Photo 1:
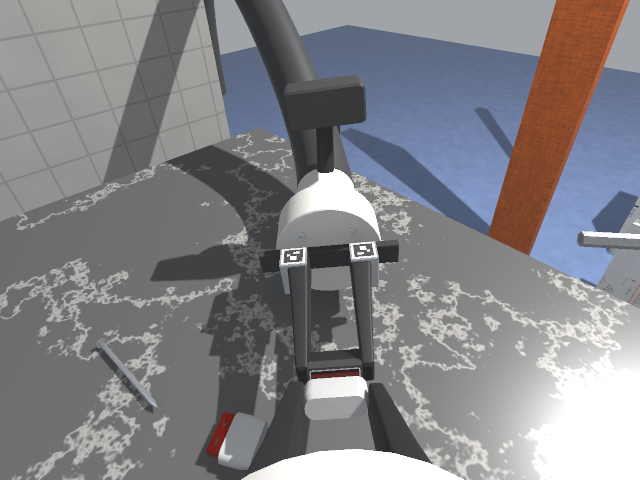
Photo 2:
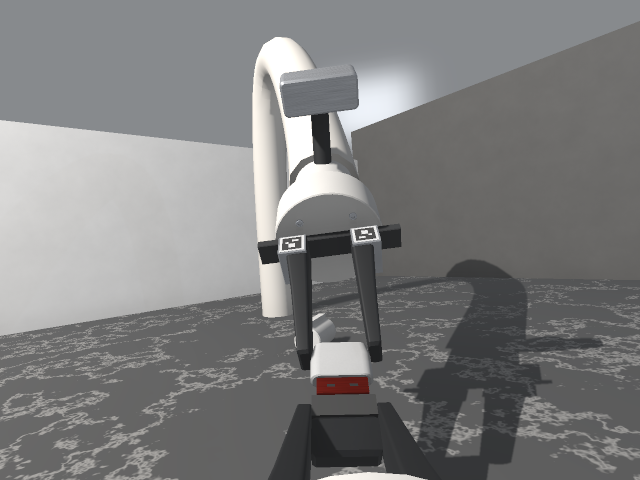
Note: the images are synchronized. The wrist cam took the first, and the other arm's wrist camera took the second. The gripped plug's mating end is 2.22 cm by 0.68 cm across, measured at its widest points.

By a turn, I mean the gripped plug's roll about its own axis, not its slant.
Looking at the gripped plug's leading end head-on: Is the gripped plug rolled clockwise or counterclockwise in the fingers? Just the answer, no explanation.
clockwise
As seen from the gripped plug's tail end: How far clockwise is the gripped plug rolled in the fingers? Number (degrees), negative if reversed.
-6
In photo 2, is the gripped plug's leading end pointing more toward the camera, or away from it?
toward
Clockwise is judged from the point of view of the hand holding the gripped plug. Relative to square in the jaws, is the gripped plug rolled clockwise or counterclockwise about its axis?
counterclockwise
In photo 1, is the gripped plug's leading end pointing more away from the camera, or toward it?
away
